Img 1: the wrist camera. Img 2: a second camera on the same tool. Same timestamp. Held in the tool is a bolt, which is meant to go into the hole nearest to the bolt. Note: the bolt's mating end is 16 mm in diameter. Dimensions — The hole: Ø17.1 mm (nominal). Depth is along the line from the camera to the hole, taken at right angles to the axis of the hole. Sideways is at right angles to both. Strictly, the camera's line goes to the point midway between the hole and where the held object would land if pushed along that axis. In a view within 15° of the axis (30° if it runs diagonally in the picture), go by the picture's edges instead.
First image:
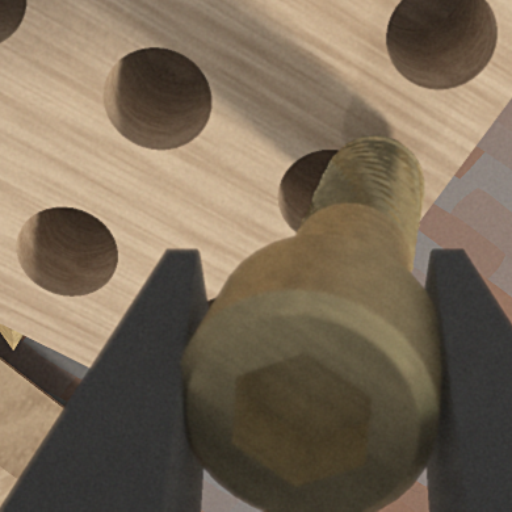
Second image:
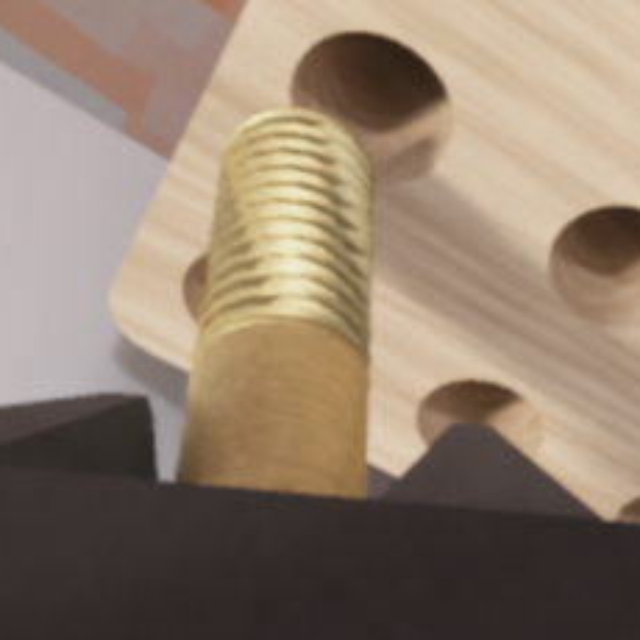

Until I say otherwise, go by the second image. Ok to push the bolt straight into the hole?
No. Tilt the bolt's rear end 11° to the left, pivoting on its leading end. Shift the bolt 4.4 mm to the right and 7.4 mm toward the viewer. Then push it straight in.
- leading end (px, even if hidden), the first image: (375, 181)
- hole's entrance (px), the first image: (329, 197)
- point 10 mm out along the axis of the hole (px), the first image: (330, 225)
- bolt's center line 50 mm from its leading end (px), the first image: (328, 333)
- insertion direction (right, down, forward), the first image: [0.00, -0.39, 0.92]
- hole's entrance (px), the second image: (372, 111)
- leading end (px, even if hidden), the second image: (300, 169)
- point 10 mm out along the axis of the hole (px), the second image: (352, 163)
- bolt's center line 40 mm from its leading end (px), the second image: (274, 461)
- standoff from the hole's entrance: 4.4 mm
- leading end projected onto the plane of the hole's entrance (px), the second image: (310, 147)
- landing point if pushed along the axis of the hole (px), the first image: (374, 170)
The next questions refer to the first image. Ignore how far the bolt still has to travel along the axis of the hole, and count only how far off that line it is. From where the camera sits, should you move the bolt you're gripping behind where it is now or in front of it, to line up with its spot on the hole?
Behind
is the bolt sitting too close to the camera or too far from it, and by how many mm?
too close to the camera, 4.1 mm
